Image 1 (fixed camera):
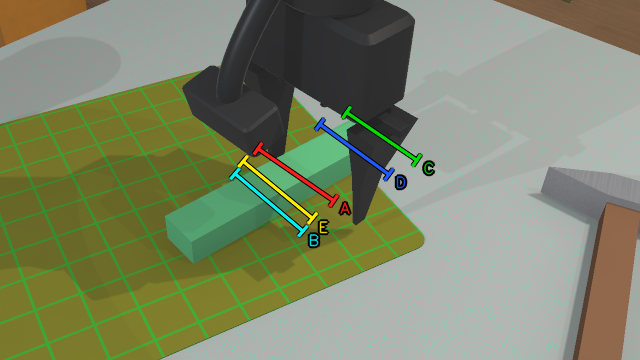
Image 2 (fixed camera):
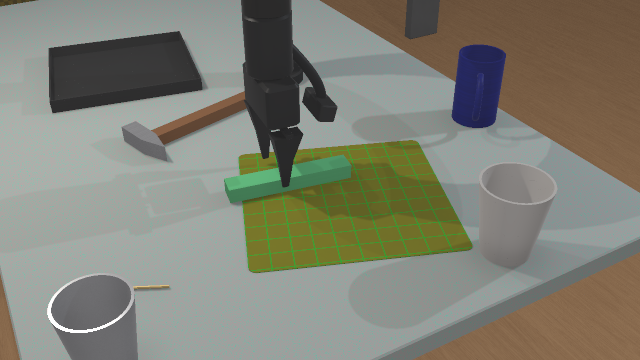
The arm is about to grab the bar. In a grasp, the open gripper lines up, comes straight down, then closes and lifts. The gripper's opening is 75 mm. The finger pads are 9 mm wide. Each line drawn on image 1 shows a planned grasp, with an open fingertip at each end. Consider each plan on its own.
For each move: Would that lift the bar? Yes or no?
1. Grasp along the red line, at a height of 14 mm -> Yes
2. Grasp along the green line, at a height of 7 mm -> No
